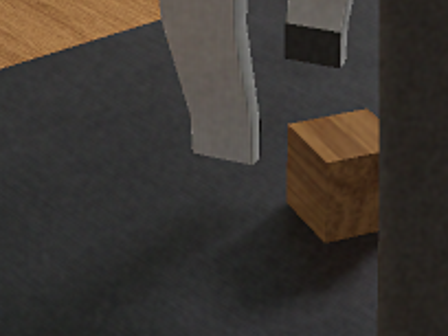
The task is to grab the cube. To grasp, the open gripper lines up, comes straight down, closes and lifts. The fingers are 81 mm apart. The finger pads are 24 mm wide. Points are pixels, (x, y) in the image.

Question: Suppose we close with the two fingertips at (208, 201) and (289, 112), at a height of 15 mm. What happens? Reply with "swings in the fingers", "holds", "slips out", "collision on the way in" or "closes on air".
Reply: closes on air
